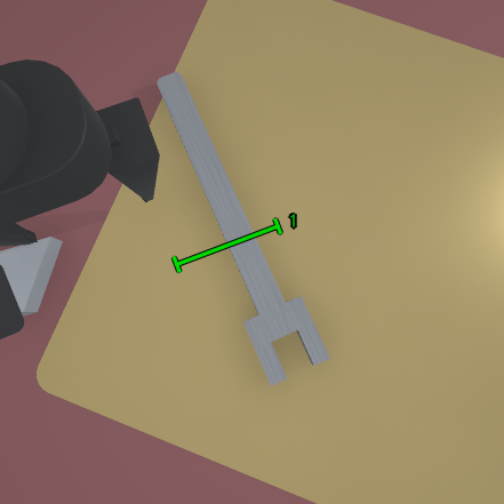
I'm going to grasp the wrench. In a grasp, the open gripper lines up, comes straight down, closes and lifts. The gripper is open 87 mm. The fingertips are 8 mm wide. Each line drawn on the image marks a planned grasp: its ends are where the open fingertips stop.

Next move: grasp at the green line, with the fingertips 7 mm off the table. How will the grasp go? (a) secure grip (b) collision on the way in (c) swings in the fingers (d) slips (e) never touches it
a
